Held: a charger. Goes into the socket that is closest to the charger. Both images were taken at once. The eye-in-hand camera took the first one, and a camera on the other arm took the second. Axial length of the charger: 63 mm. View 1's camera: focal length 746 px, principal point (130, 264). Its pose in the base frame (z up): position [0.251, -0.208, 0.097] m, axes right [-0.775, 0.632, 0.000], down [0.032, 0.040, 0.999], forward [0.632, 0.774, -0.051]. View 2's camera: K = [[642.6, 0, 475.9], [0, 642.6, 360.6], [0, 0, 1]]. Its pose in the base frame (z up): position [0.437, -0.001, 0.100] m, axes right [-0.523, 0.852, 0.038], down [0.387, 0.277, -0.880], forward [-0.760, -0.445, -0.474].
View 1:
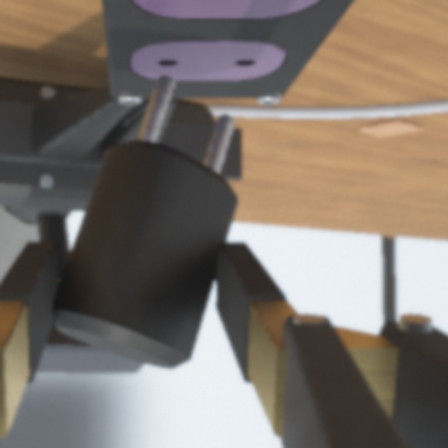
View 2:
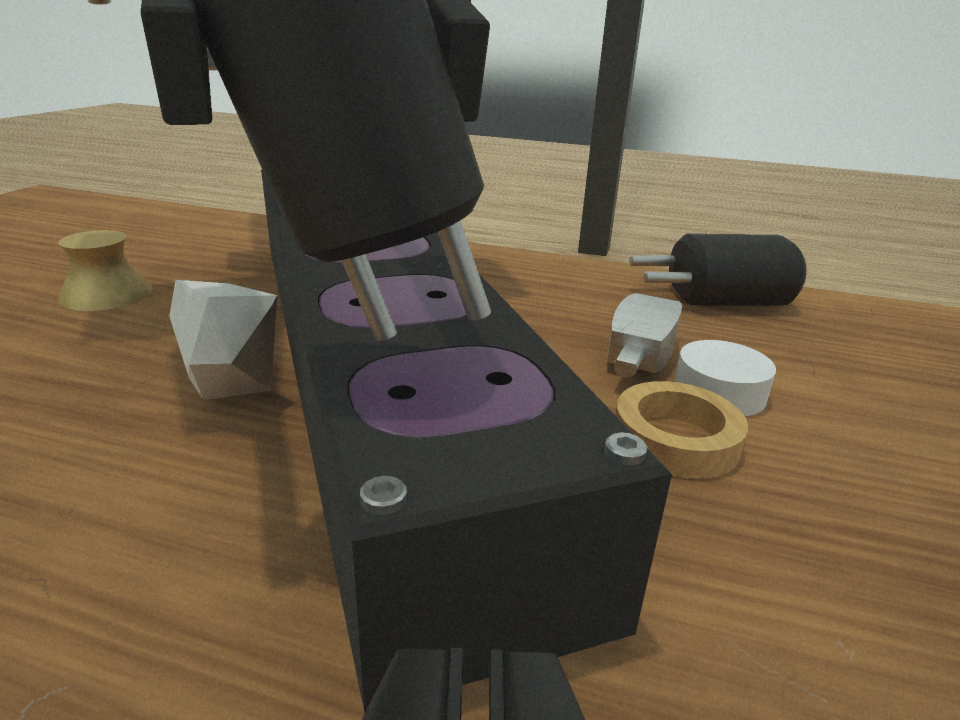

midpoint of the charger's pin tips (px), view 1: (197, 98)
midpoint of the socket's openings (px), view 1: (206, 63)
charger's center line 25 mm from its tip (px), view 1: (167, 193)
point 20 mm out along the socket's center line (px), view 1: (206, 143)
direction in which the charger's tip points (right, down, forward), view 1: [0.30, -0.93, 0.22]
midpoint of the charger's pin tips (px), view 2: (432, 328)
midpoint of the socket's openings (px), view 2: (451, 385)
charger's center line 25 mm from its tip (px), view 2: (382, 197)
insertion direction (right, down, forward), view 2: [-0.04, 0.88, 0.47]
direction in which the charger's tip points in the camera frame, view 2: [0.31, 0.87, 0.39]
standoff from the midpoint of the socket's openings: 10.1 mm
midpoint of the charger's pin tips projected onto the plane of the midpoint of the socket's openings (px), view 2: (432, 375)
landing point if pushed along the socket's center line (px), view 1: (197, 57)
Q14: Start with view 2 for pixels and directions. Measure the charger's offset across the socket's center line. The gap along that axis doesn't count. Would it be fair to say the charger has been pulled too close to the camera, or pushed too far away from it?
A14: pushed
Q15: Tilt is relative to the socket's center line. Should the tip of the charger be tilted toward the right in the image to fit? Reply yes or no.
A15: no
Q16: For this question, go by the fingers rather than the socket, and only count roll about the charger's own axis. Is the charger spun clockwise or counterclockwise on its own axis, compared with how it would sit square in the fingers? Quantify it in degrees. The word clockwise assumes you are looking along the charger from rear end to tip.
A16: 33° clockwise
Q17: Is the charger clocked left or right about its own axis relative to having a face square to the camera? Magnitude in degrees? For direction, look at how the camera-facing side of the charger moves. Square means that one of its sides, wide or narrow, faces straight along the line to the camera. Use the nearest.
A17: 24° left
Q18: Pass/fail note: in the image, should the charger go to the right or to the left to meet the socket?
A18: To the right
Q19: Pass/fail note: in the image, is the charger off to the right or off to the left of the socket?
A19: Off to the left
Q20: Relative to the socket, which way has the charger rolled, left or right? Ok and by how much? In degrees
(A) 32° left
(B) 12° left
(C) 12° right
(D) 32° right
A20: A
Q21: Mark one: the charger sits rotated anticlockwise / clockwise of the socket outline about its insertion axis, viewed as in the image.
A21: clockwise
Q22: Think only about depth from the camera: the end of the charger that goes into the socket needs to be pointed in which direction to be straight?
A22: Away from the camera
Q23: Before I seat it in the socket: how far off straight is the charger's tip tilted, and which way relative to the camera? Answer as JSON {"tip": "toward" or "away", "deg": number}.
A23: {"tip": "toward", "deg": 5}
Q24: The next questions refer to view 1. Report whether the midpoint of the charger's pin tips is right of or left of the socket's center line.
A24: left
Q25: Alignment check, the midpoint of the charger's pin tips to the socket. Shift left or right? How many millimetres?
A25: 2.1 mm right
